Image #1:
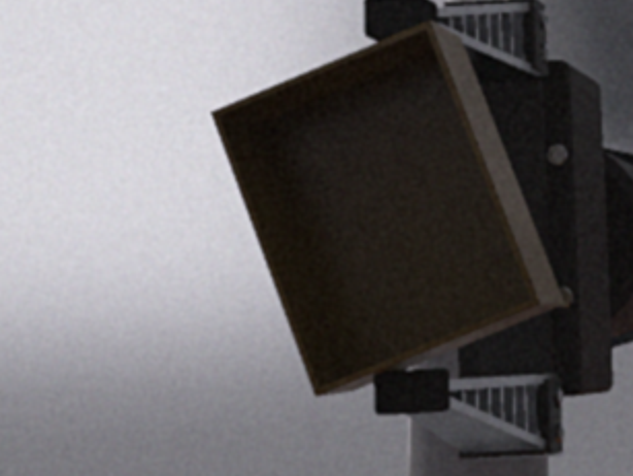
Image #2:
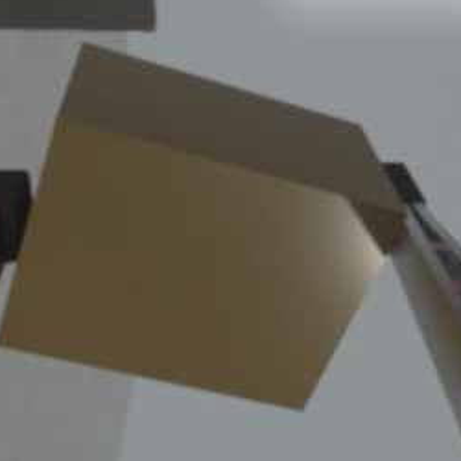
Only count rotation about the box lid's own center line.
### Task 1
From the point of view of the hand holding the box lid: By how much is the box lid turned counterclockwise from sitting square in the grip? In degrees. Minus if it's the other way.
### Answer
-19
